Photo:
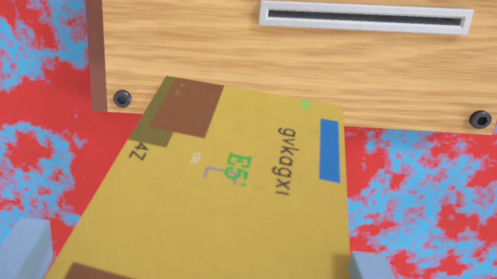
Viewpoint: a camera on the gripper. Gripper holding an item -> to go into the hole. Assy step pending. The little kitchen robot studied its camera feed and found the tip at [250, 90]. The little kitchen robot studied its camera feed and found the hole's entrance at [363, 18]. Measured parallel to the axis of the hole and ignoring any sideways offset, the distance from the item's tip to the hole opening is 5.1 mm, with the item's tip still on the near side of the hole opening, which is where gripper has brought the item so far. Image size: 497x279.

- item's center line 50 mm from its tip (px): [214, 223]
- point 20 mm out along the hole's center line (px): [389, 34]
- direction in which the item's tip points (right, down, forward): [0.27, -0.56, 0.79]
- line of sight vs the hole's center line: 21°
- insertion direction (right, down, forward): [0.08, -0.37, 0.93]
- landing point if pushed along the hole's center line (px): [249, 84]
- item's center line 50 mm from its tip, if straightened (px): [266, 186]
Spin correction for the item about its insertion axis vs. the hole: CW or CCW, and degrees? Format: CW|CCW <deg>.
CCW 2
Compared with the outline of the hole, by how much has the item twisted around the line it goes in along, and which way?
Clockwise, 2°.
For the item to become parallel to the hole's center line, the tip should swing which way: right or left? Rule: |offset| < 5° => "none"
left
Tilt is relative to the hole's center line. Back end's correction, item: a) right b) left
a
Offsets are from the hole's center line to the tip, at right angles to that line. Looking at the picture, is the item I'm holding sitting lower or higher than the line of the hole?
lower
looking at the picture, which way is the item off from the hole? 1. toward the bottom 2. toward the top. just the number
1
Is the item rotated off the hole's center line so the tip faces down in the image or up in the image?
up
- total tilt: 17°
